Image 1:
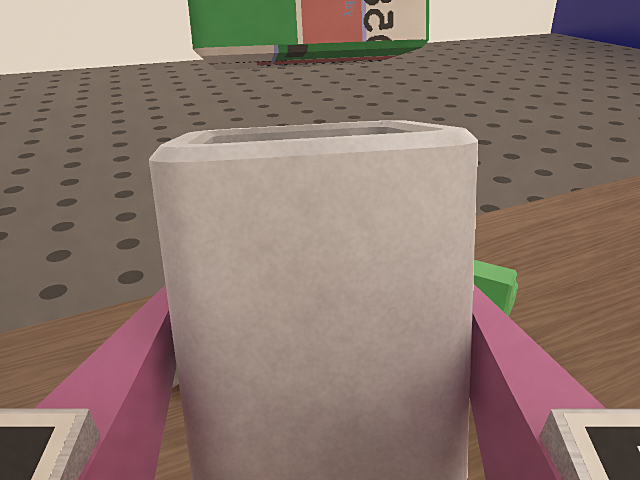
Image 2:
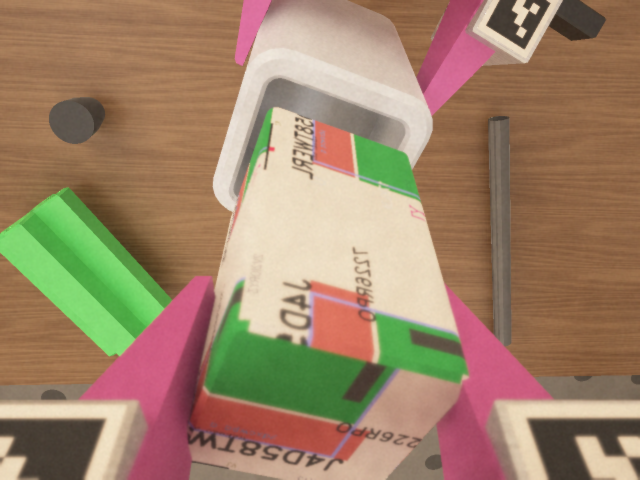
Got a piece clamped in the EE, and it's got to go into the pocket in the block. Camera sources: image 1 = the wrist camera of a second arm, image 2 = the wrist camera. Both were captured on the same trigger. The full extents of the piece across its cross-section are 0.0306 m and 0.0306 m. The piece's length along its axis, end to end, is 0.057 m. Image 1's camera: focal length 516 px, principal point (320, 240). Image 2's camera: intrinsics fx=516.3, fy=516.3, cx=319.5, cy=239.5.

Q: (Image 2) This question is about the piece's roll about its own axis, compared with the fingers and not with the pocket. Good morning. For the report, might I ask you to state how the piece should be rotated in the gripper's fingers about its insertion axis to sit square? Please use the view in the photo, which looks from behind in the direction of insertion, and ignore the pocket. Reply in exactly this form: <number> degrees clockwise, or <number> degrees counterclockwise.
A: 20.8 degrees counterclockwise
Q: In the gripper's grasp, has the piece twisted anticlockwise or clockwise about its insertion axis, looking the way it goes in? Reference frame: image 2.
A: Clockwise
